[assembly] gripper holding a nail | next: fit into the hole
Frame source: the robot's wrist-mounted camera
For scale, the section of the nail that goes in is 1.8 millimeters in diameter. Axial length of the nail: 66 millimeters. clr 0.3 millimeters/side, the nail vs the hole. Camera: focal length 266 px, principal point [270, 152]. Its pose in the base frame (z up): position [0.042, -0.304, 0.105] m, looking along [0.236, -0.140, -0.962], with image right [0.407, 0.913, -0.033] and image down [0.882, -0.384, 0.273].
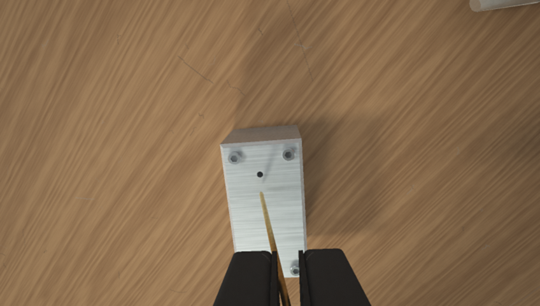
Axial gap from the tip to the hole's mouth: 1.5 mm

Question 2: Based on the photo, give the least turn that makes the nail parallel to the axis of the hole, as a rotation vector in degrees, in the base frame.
[8, -6, 0]
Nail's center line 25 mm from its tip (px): [268, 227]
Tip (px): [260, 191]
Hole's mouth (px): [259, 174]

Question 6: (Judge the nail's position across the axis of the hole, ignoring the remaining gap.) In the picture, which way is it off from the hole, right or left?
right
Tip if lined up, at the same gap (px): [259, 175]

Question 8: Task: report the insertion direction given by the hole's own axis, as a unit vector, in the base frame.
[0.00, 0.00, -1.00]

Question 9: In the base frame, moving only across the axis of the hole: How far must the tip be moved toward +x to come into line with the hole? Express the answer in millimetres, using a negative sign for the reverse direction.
-6.2

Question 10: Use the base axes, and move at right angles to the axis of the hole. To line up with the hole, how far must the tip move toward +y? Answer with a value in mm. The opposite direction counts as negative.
2.4

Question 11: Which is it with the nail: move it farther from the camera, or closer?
Move it closer to the camera, 6.4 mm.

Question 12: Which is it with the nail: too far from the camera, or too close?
Too far from the camera, 6.4 mm.
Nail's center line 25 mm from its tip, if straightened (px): [255, 224]
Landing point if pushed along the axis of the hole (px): [260, 189]
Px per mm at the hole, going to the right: 2.5
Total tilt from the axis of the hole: 10.0 degrees
